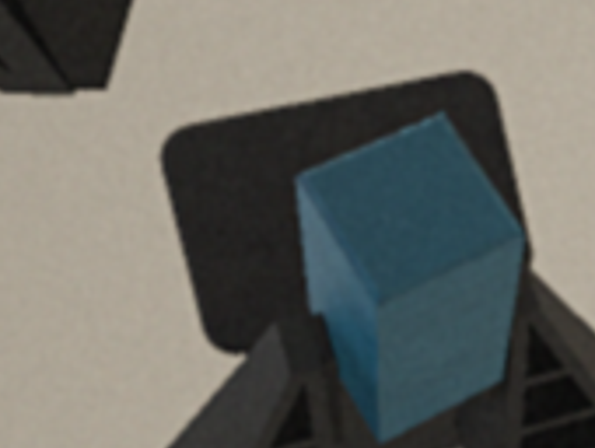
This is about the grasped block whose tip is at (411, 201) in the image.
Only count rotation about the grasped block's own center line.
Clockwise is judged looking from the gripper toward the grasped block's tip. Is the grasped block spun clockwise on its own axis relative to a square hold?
Yes
